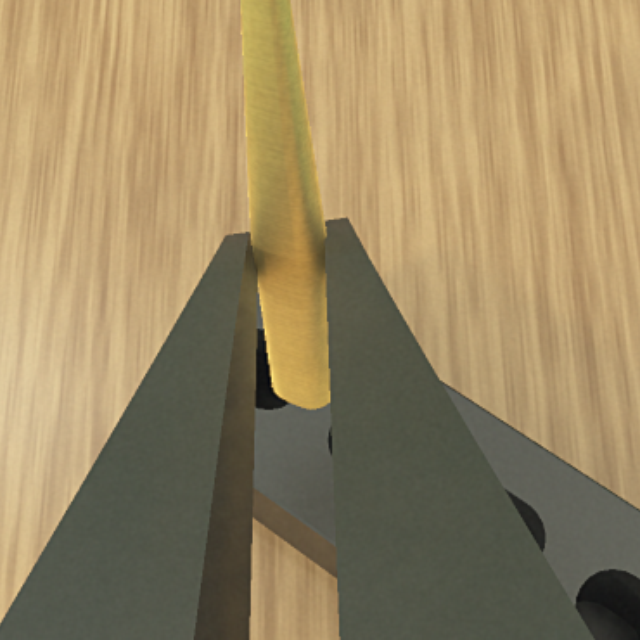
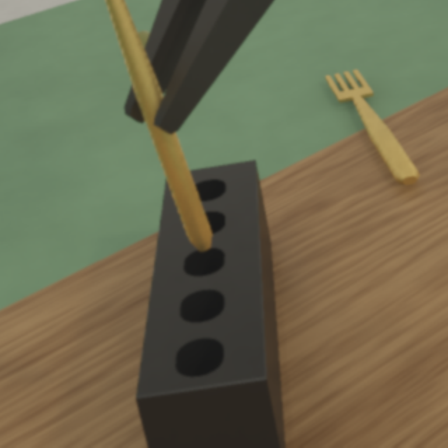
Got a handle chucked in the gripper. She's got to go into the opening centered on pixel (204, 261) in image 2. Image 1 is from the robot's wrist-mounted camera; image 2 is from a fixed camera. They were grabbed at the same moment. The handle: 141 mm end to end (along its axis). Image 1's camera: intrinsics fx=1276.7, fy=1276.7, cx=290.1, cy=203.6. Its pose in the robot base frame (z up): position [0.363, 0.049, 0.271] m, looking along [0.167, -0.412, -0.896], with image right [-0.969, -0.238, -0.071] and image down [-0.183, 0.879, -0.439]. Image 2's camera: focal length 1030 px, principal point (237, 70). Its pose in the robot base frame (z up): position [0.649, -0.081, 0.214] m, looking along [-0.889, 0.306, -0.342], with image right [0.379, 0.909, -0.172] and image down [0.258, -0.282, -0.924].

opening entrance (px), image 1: (496, 528)
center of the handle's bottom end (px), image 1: (304, 396)
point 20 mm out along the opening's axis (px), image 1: (505, 503)
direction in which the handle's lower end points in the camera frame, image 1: [0.05, 0.55, 0.83]
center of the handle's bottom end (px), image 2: (203, 245)
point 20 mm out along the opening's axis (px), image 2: (193, 209)
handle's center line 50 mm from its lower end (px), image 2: (149, 97)
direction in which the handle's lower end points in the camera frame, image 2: [0.28, 0.88, 0.39]
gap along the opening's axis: 27 mm
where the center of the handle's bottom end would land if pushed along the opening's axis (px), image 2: (219, 321)
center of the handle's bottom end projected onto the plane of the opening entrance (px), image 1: (313, 439)
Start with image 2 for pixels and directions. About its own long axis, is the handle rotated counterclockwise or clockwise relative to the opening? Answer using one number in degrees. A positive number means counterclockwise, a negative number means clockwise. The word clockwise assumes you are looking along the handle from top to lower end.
15
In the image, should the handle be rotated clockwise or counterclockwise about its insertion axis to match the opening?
clockwise
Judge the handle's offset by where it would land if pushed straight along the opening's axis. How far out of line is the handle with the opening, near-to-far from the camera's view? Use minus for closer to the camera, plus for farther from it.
-37 mm
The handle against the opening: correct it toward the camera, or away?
away
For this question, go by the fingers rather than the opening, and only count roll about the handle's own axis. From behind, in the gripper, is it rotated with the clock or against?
with
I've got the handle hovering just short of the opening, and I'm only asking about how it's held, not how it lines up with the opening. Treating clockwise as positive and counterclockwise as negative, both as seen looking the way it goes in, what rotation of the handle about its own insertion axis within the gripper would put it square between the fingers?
-26°
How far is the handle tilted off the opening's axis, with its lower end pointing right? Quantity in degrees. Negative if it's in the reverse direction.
7
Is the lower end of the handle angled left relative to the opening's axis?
no
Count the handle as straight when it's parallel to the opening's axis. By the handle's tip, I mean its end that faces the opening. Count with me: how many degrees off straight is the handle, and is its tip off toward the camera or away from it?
2 degrees, away from the camera.
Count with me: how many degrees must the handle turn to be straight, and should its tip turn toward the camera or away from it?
2 degrees, toward the camera.
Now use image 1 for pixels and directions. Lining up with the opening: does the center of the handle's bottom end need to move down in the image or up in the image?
down
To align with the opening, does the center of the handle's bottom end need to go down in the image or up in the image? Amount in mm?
down, 17 mm
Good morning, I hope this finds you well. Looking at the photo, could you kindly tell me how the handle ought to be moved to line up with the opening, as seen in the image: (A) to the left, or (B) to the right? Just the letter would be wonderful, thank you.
B
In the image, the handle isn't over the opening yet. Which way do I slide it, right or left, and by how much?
Right, 33 mm
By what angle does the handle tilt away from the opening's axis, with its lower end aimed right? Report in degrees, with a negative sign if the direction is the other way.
-1
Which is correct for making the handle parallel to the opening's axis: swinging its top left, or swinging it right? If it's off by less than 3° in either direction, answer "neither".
neither
